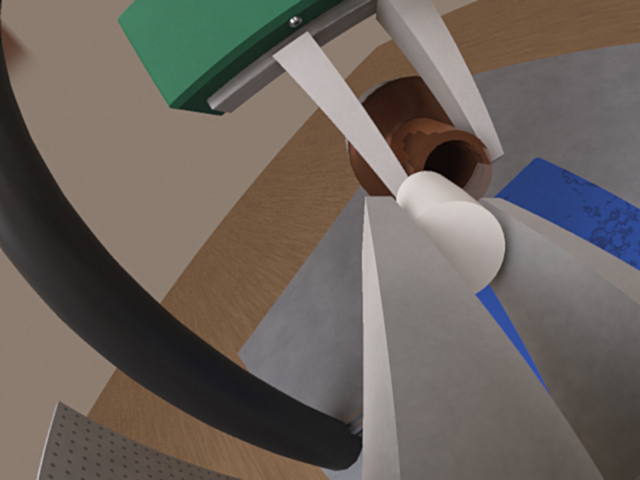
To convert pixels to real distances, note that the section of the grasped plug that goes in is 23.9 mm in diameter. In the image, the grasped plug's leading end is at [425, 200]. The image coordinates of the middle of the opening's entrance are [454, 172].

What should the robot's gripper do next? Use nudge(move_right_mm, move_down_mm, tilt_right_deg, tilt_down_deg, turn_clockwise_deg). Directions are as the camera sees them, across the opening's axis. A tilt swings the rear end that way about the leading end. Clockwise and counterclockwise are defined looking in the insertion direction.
nudge(11.3, -9.6, 7, 3, 0)
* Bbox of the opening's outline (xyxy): [422, 139, 484, 204]
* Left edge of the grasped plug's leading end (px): [396, 198]
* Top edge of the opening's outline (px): [458, 139]
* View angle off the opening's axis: 25°
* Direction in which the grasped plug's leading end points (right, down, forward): [0.15, -0.36, 0.92]
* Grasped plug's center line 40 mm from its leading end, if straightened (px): [465, 254]
